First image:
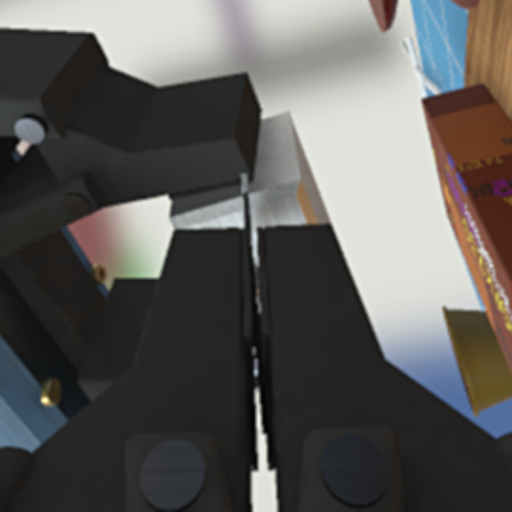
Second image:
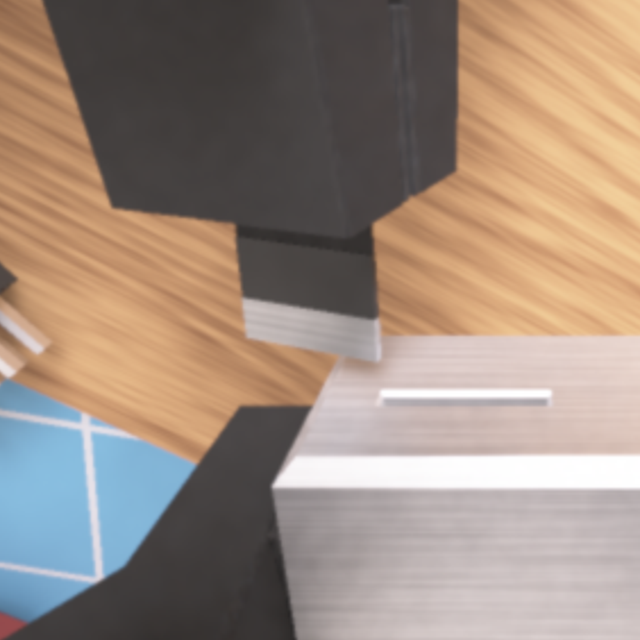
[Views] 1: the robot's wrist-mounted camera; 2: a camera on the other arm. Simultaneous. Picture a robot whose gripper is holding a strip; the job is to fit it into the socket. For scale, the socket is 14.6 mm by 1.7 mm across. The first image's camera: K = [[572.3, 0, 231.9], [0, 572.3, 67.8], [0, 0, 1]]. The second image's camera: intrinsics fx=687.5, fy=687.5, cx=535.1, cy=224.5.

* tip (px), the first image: (245, 211)
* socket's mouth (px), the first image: (253, 270)
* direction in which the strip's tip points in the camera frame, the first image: [-0.04, -0.45, 0.89]
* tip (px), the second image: (312, 347)
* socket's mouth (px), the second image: (464, 398)
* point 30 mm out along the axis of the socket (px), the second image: (450, 45)
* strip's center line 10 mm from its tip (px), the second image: (303, 244)
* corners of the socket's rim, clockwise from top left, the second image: (383, 392), (548, 392), (548, 403), (379, 403)
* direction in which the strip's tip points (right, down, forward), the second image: [-0.02, 0.95, 0.31]
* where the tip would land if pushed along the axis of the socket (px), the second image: (315, 374)
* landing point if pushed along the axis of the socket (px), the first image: (245, 199)
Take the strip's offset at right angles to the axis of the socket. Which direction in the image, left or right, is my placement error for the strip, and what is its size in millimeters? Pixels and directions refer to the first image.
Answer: Left, 0.8 mm
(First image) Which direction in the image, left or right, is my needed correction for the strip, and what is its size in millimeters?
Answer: Right, 0.8 mm
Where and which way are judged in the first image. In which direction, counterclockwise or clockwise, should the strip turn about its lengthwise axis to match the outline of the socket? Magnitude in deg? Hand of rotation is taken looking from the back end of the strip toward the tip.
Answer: 18 degrees counterclockwise
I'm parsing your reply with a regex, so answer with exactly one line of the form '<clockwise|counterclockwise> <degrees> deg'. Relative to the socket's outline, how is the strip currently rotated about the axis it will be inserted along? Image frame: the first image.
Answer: clockwise 18 deg
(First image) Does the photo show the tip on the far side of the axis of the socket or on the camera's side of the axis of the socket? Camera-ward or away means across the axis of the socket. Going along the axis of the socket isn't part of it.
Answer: camera's side
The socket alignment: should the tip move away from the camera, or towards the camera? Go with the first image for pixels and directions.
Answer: away
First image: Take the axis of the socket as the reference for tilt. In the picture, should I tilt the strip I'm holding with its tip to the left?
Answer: No
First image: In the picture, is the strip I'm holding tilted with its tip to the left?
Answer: Yes
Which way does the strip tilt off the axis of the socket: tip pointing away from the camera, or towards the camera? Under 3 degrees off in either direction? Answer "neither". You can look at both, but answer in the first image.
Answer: neither
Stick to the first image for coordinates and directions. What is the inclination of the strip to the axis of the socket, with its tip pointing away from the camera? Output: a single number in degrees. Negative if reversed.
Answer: 0
